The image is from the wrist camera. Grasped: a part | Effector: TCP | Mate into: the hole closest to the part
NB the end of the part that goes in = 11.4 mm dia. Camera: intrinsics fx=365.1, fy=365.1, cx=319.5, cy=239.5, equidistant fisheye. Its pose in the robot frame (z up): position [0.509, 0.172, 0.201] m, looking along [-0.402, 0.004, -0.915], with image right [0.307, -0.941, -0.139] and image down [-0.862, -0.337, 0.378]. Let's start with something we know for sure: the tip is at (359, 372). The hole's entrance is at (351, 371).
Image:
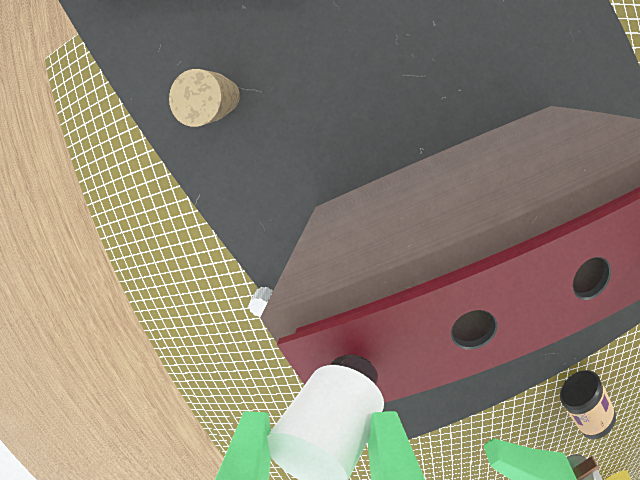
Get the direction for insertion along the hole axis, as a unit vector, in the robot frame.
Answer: [0.00, 0.00, -1.00]

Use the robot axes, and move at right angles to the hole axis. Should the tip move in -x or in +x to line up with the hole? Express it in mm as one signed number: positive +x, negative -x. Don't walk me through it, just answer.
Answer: -3.7

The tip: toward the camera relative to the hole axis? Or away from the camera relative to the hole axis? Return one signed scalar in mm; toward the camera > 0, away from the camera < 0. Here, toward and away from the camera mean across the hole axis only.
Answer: 3.2

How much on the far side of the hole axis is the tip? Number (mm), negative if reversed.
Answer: -3.2

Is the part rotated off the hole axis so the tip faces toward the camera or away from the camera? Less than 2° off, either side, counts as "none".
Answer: toward

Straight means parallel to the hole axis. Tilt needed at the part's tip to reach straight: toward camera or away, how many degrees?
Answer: Away, 3°

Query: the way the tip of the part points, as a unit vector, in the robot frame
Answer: [0.14, -0.28, -0.95]
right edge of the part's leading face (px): (377, 377)
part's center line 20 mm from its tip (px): (328, 424)
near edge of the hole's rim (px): (352, 355)
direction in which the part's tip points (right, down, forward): [0.44, -0.38, 0.81]
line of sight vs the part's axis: 48°
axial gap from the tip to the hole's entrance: 3.3 mm
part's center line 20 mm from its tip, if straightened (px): (354, 428)
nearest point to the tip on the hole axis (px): (350, 379)
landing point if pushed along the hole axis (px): (360, 364)
